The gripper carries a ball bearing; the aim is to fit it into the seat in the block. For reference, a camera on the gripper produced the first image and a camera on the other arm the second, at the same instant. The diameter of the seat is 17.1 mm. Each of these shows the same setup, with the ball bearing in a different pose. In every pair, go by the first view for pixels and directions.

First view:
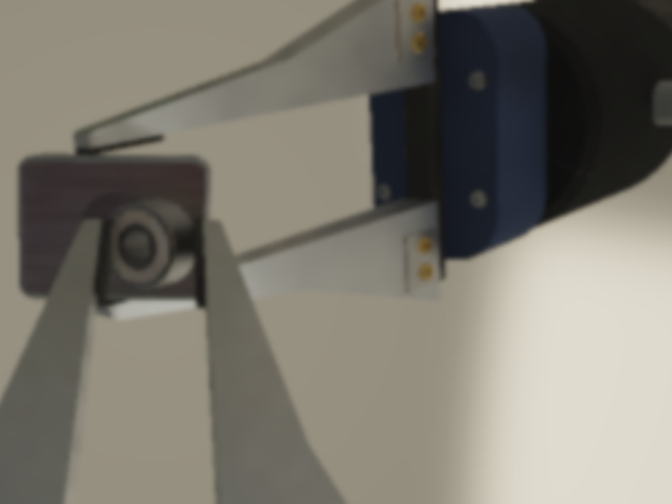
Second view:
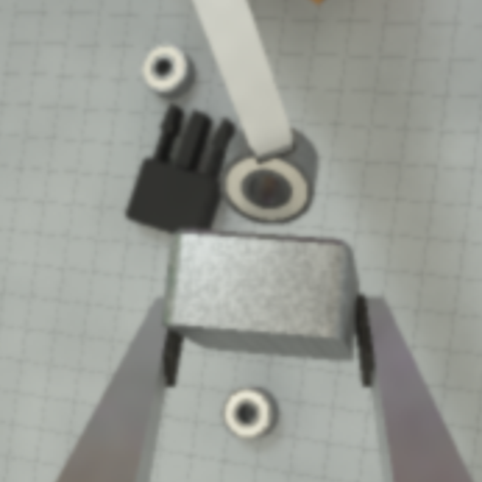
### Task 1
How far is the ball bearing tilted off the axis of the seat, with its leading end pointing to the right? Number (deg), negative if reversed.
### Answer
33
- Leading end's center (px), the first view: [160, 241]
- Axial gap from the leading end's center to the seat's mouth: 9.9 mm

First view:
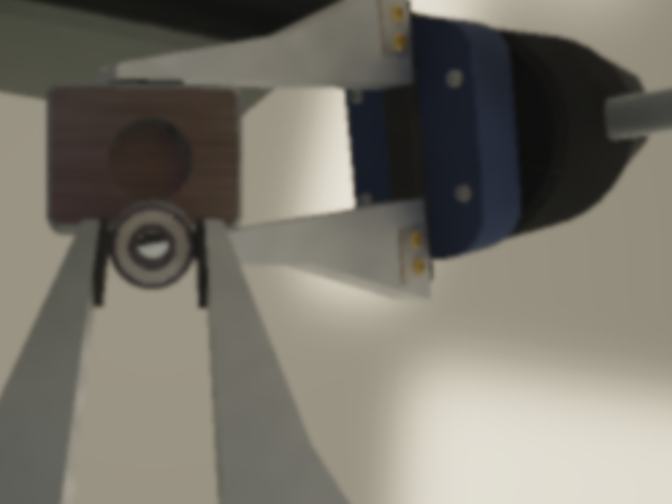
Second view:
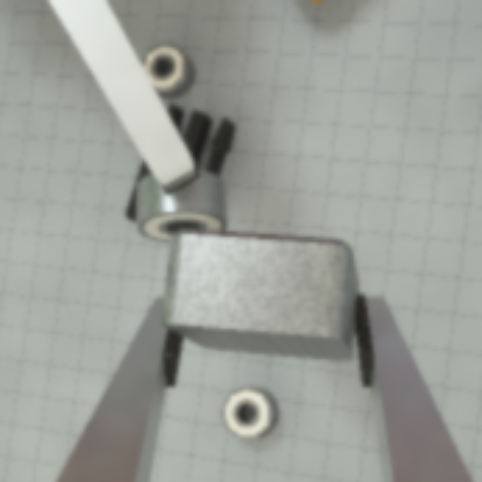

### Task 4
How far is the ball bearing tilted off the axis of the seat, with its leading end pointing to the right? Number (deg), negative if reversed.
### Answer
6
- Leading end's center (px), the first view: [152, 241]
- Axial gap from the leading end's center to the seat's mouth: 4.2 mm

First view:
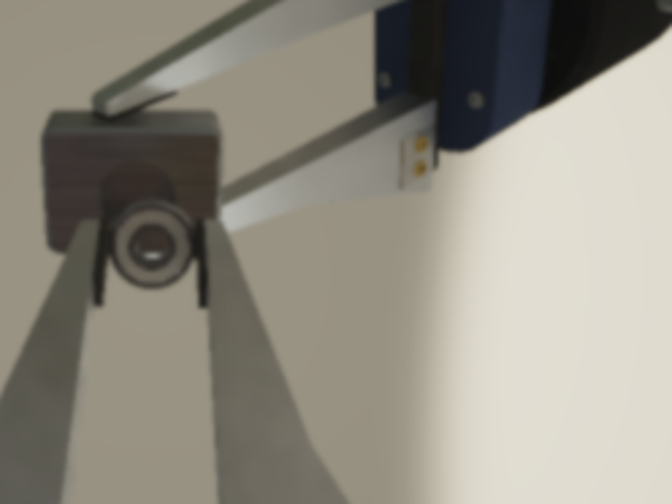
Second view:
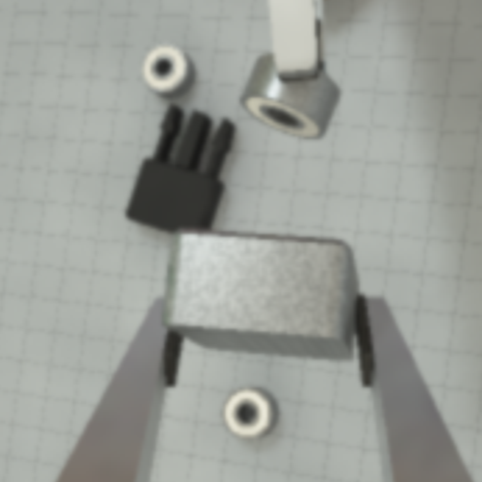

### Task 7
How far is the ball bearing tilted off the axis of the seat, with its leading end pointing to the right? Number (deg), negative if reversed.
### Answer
1
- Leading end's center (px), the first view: [152, 241]
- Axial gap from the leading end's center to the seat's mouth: 24.9 mm
